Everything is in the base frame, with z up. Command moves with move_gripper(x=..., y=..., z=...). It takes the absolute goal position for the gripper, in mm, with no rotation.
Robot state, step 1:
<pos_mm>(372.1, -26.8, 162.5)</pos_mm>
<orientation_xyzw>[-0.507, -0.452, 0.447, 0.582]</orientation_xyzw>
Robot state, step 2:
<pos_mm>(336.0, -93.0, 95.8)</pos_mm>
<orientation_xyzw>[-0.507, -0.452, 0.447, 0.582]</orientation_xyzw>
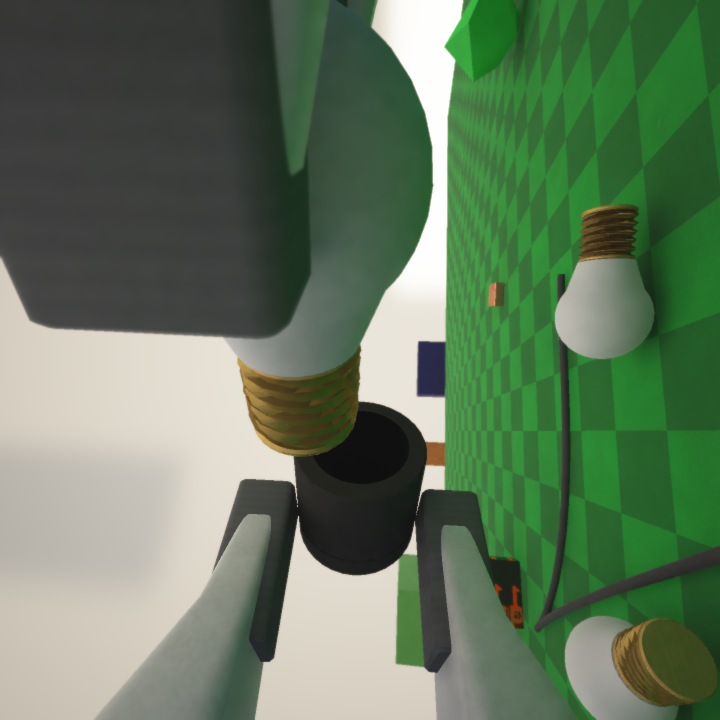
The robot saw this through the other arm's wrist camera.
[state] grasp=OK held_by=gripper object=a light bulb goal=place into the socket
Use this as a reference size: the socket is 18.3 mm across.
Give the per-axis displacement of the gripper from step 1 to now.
(-36.1, -66.2, -66.7)
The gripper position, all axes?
(336.0, -93.0, 95.8)
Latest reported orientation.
[-0.507, -0.452, 0.447, 0.582]
